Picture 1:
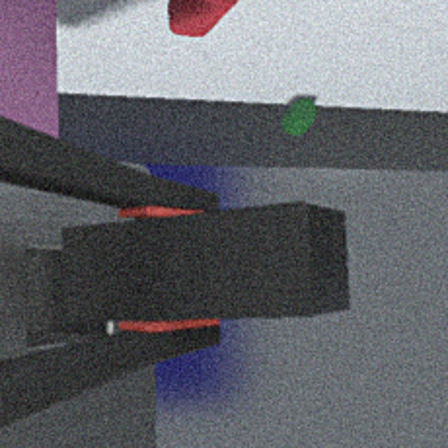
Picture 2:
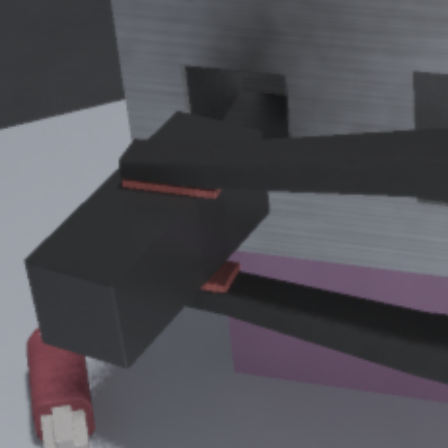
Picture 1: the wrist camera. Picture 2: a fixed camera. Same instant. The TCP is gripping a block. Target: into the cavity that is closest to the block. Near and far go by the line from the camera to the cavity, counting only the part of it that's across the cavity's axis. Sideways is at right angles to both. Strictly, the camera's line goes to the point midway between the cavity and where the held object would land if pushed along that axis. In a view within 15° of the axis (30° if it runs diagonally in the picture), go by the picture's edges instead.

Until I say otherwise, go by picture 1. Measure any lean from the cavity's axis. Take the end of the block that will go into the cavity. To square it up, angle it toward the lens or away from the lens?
Away from the lens

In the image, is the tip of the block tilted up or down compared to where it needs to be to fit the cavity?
down

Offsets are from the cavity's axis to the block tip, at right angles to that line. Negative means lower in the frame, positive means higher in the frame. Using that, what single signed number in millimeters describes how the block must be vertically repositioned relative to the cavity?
-5.1 mm

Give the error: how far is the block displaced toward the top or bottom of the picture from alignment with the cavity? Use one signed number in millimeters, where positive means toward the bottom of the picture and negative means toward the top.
-5.1 mm
